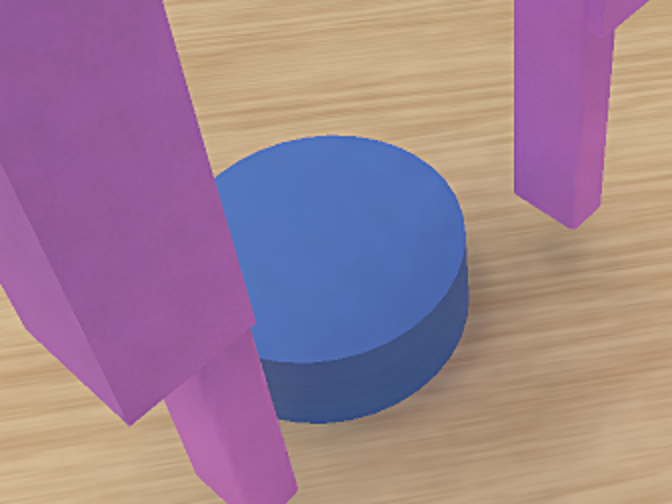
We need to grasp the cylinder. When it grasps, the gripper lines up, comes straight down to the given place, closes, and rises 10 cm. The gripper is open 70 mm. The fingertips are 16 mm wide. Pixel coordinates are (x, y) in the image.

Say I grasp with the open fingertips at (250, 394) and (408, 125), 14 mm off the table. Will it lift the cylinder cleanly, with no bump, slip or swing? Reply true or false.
true
